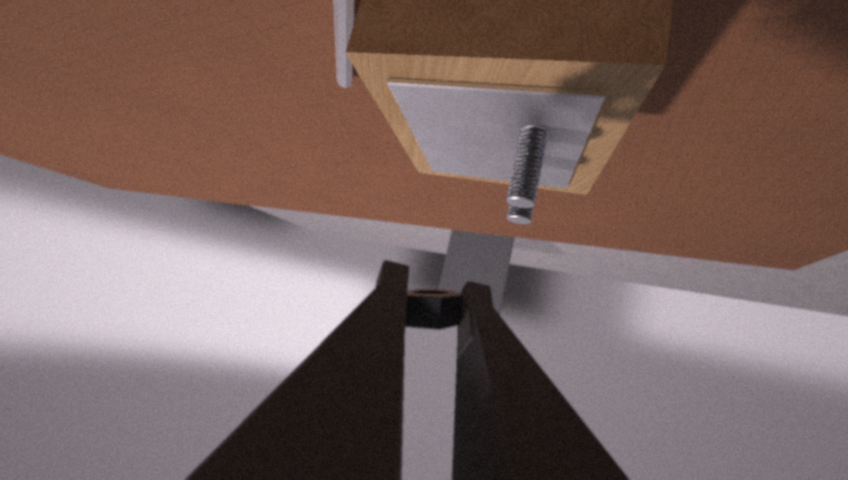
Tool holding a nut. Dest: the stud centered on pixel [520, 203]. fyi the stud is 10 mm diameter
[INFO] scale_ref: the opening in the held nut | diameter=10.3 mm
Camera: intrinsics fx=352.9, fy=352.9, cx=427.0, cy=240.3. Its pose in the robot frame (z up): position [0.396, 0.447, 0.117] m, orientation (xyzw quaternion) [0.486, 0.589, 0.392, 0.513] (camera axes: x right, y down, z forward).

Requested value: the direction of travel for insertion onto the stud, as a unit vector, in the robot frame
[0.00, 0.00, -1.00]

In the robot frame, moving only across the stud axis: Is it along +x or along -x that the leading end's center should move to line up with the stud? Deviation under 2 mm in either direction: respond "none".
+x

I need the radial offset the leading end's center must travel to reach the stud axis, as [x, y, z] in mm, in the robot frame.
[15.0, 23.2, 0.0]

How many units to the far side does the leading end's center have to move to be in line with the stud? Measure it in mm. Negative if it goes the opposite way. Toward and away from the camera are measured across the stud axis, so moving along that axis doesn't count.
17.4

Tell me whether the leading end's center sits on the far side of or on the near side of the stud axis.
near side

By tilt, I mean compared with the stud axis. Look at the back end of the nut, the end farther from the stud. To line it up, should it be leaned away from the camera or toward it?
Toward it

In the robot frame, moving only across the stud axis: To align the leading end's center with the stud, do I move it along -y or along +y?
+y

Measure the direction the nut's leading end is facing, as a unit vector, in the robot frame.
[-0.15, -0.20, -0.97]

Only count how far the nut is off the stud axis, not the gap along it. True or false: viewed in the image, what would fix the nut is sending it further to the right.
True
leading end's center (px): [430, 292]
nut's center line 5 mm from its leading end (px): [429, 309]
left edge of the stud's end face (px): [506, 200]
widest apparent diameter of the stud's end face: 29 px
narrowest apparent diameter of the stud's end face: 9 px
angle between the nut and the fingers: 48.4°
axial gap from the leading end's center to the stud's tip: 36.3 mm
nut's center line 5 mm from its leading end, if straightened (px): [426, 309]
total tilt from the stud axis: 14.6°
